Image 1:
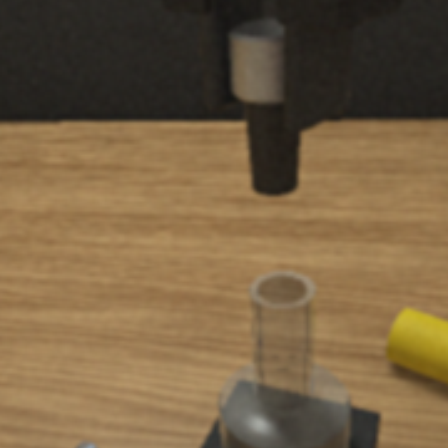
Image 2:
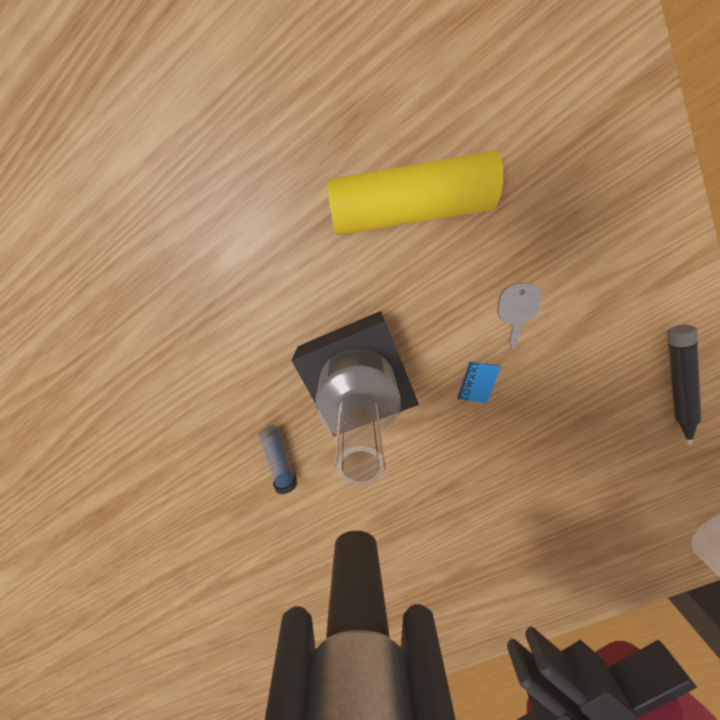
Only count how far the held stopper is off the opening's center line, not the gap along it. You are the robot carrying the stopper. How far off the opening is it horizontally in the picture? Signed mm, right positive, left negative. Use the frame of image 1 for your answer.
-1.9 mm
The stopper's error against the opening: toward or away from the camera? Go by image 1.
Away
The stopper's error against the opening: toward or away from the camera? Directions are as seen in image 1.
Away
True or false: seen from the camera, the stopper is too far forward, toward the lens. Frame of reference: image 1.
False
